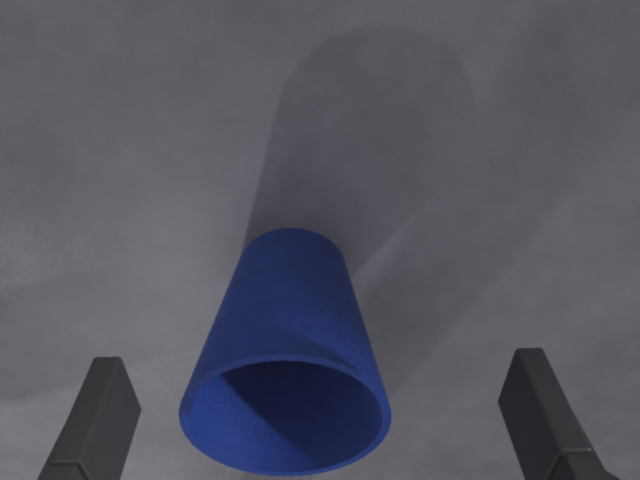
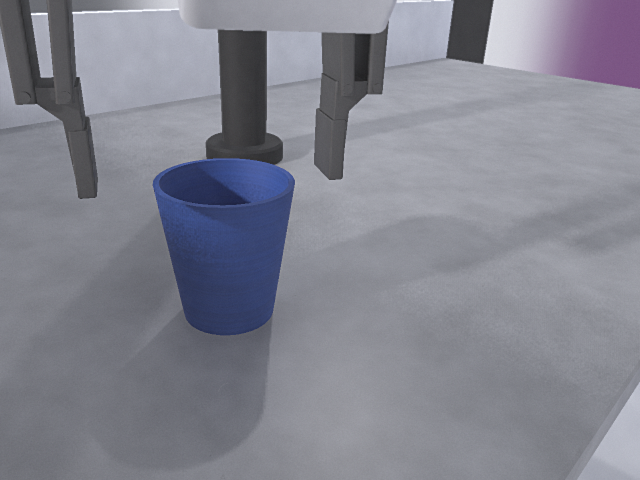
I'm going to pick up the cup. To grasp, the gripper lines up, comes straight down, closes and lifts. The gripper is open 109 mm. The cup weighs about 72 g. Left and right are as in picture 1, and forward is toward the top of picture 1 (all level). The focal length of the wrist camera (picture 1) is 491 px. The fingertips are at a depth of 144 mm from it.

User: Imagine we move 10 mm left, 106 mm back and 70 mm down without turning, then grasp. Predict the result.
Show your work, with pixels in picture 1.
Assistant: Open fingertips: (196, 396) and (400, 392)
Their height above the table: 44 mm
Way in: clear.
The fingers overlap it by 48 mm from their tips.
They meet a corner or a slope.
That's too steep for friction to hold.
Answer: It slips out as the fingers close.
